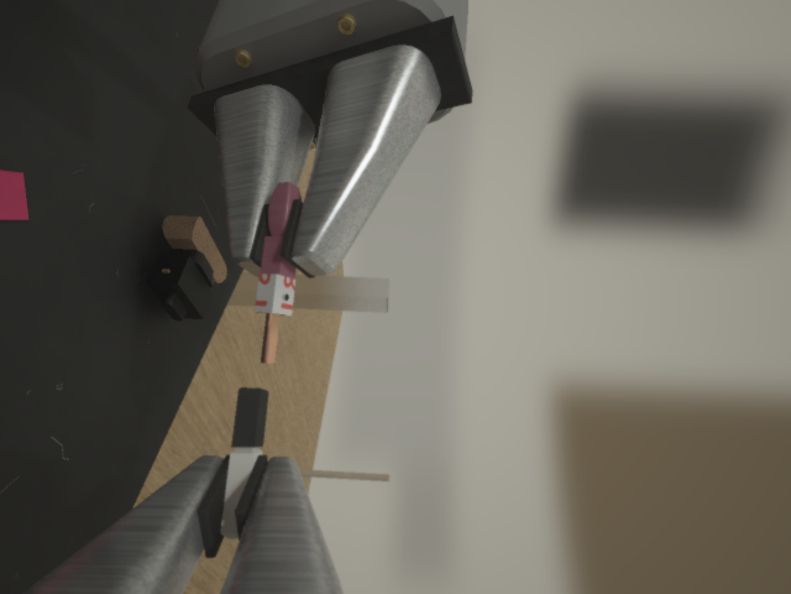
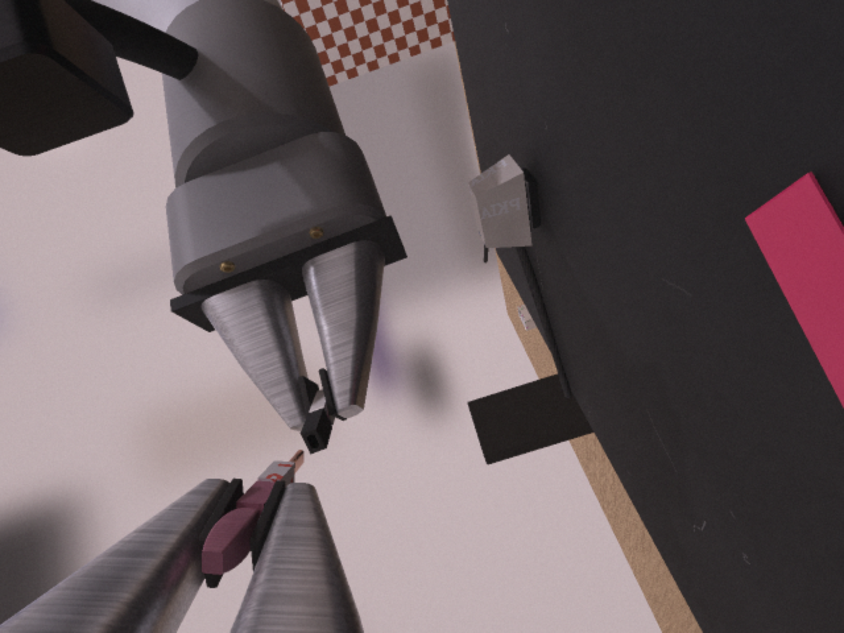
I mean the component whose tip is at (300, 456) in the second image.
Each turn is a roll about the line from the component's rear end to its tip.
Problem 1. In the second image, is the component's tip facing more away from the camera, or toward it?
away
